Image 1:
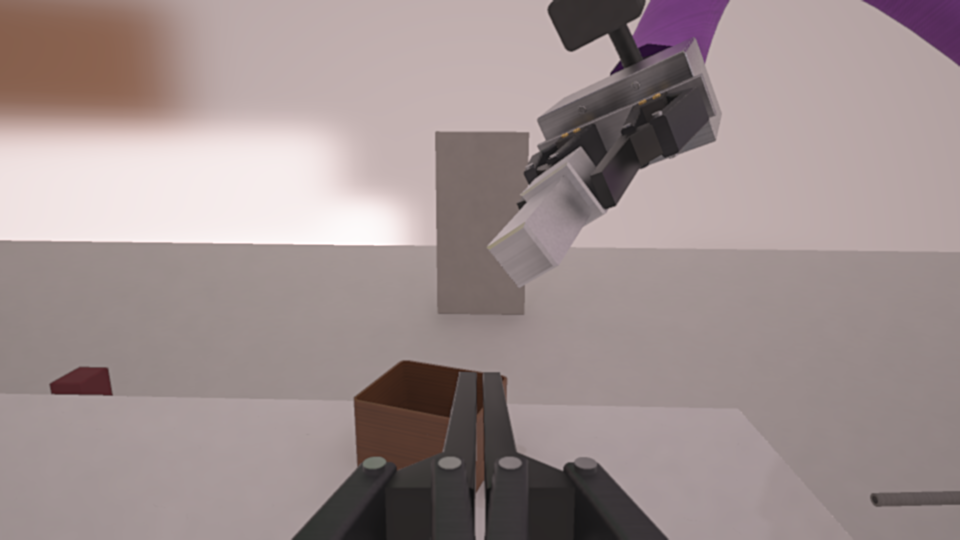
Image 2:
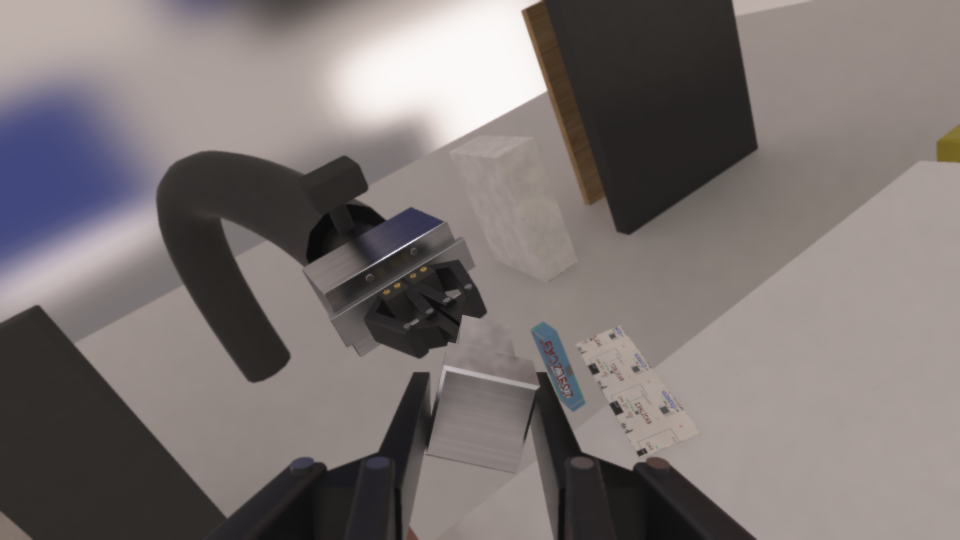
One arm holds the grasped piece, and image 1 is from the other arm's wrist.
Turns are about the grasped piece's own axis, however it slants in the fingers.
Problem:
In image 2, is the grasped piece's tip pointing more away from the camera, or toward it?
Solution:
Away
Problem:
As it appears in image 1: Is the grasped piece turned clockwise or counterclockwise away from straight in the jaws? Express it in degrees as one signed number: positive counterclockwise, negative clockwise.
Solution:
13
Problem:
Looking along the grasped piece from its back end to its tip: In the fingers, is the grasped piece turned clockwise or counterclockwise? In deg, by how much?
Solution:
13 deg clockwise
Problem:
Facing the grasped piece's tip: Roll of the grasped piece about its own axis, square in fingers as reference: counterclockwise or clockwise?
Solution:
Counterclockwise
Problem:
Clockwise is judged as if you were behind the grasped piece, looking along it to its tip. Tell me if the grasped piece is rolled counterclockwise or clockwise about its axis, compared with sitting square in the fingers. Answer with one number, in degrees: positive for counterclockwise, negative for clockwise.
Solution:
-13
